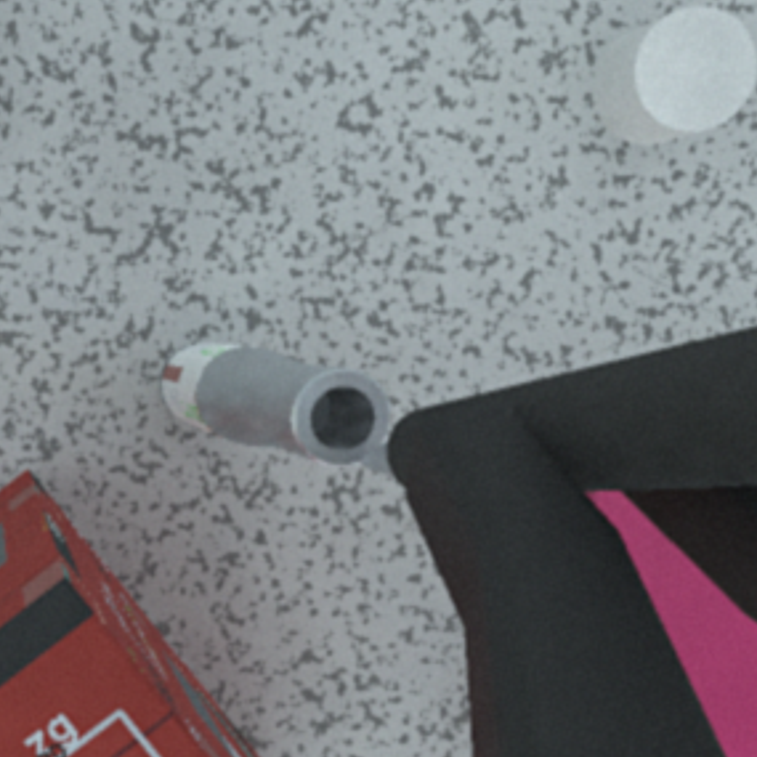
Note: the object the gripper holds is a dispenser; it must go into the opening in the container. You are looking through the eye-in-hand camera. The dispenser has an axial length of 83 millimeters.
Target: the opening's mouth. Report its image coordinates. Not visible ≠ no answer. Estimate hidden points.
(342, 418)

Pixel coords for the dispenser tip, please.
(367, 462)

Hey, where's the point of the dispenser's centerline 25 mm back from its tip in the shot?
(469, 447)

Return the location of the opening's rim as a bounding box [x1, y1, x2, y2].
[310, 386, 375, 450]

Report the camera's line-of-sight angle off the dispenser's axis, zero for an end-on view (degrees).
21

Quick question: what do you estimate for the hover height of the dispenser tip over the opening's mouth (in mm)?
1

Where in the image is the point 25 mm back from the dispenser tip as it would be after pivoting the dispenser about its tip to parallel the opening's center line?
(464, 495)

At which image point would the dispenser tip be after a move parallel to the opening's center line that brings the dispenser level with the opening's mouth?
(364, 461)

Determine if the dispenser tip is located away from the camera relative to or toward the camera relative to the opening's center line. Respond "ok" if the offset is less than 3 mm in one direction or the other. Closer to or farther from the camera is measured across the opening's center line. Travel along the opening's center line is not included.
away

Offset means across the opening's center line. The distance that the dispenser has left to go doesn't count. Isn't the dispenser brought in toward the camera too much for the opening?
No

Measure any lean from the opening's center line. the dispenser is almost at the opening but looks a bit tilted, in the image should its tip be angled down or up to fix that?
its tip should be angled up.

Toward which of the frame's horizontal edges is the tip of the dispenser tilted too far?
Toward the bottom edge

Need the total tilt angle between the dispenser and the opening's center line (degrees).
10
